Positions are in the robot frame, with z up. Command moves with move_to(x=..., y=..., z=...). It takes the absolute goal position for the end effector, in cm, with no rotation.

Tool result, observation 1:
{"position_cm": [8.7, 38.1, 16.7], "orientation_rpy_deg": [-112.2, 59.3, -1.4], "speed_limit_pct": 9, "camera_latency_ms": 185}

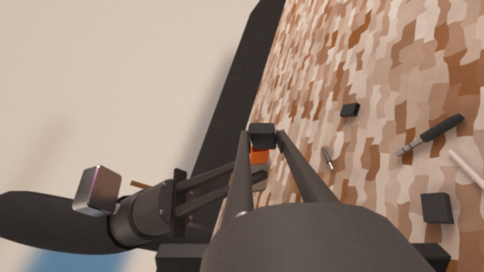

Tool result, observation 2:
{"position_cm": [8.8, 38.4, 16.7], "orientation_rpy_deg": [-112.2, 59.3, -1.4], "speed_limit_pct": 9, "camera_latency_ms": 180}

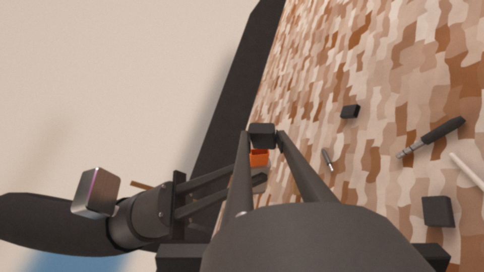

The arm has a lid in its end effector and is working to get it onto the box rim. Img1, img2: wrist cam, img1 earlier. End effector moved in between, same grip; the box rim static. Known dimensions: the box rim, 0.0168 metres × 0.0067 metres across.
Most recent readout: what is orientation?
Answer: [-112.2, 59.3, -1.4]
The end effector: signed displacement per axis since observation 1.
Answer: [0.1, 0.3, 0.0]
